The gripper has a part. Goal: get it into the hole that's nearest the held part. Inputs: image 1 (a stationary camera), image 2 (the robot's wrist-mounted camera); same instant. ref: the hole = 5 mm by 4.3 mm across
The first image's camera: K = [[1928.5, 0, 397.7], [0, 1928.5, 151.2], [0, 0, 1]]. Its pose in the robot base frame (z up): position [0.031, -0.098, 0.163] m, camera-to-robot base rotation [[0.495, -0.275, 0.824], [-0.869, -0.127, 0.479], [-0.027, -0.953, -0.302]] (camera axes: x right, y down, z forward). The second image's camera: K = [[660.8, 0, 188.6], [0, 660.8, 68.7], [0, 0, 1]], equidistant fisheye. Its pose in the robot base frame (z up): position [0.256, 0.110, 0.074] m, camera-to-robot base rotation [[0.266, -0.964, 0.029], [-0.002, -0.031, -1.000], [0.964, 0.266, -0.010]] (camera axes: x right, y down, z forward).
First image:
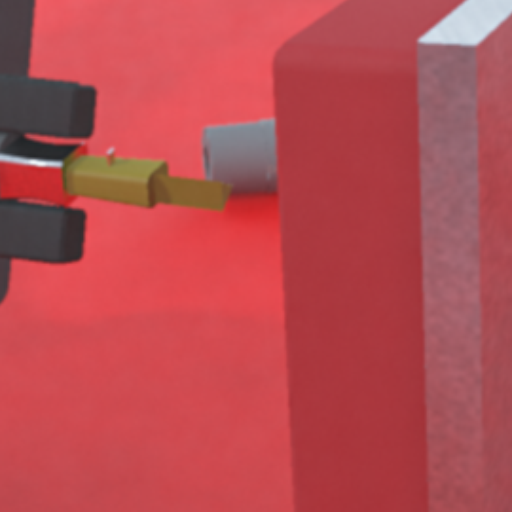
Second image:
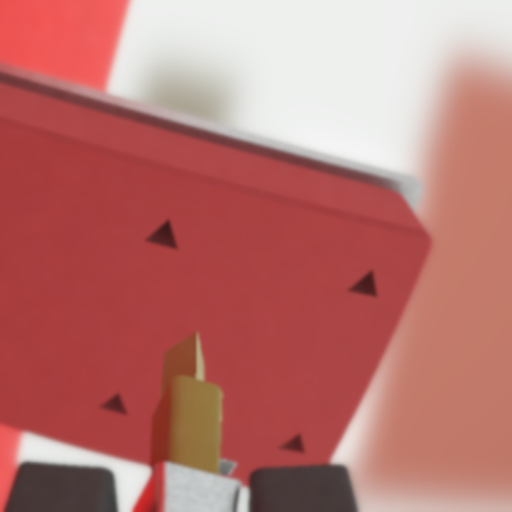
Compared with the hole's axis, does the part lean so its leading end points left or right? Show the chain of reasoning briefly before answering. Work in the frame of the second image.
Leading end at (188, 348)
20 mm back along its center line: (183, 485)
If it were straight, that would be at (173, 483)
The difference has a component of 10.2 px right
At about 12.76 px/mm, that's 10.2 / 12.76 = 0.8 mm
Its back end leans asin(0.8 / 20) = 2° that way, so its leading end points left
Answer: left
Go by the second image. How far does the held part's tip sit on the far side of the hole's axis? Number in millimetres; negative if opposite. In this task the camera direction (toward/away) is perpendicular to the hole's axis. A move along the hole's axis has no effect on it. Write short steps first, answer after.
The second image: leading end at (188, 348), hole at (163, 236)
The first image: leading end at (225, 192), hole at (406, 242)
Let g be the gap along the axis, d the offset away from the second image's camera, and s the offset to the right in the second image
s ≈ 5.0 mm
In the second image it looks 11.1 mm out along the axis: 0.42 g + 0.91 d - 0.06 s = 11.1
In the first image it looks 24.6 mm out along the axis: 0.96 g + 0.28 d + 0.07 s = 24.6
Solving: g = 25.0 mm, d = 1.0 mm
Answer: 1.0
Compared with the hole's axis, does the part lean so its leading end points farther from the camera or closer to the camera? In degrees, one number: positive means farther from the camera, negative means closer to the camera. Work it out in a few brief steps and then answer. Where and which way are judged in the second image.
Leading end at (188, 348)
20 mm back along its center line: (183, 485)
If it were straight, that would be at (173, 483)
The difference has a component of 0.5 px farther from the camera
At about 8.37 px/mm, that's 0.5 / 8.37 = 0.1 mm
Its back end leans asin(0.1 / 20) = 0° that way
Answer: 0
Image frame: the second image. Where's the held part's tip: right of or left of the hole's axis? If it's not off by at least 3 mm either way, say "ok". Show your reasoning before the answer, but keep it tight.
Leading end at (188, 348), hole at (163, 236)
Gap along the axis ≈ 25.0 mm
Pushed straight in, it lands at (198, 248)
Its miss has a component of 36.3 px right
Scale that way ≈ 7.25 px/mm
Offset = 36.3 / 7.25 = 5.0 mm
Answer: right
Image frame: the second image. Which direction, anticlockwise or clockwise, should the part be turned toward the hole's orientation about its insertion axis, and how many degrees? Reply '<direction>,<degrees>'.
anticlockwise,6
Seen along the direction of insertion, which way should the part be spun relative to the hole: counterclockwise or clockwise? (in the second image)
It should be spun counterclockwise.
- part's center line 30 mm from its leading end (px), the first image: (24, 168)
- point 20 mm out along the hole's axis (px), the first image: (263, 230)
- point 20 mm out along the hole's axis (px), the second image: (147, 309)
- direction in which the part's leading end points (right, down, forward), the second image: [0.02, -0.18, 0.98]
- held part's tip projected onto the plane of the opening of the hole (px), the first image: (404, 207)
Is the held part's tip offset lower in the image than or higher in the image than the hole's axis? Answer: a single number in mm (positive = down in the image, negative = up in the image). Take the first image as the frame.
-4.6
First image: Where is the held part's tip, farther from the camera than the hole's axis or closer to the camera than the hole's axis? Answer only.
closer
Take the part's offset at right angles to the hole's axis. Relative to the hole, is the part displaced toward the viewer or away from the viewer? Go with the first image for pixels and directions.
Toward the viewer
